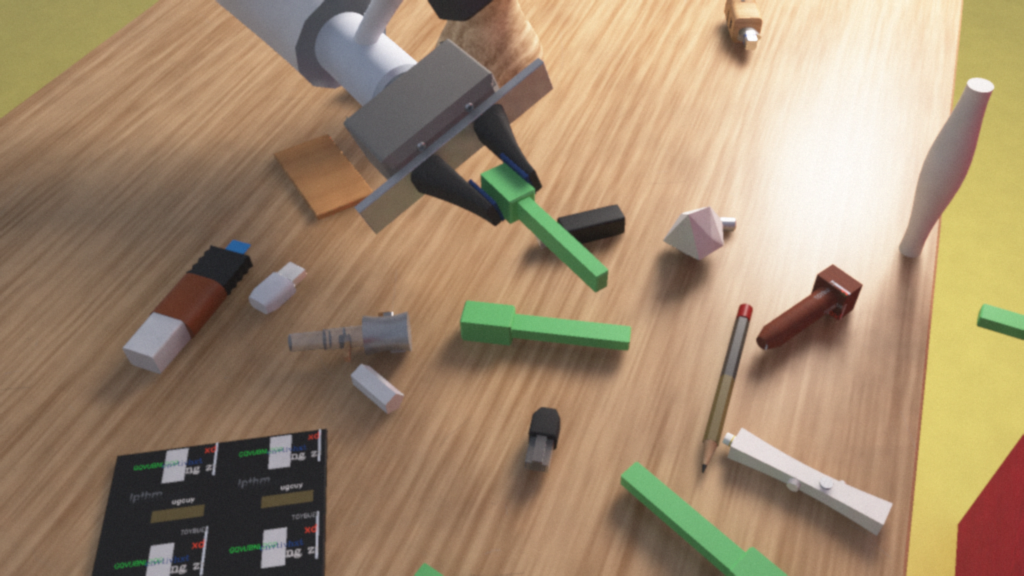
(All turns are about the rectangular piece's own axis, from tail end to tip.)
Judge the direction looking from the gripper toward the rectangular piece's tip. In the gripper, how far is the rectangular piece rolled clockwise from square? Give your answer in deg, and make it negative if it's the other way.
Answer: -20
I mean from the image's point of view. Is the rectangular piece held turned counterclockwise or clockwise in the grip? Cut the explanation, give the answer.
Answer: clockwise
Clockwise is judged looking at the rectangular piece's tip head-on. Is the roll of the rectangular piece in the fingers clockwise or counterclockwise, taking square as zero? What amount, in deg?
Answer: clockwise, 20°
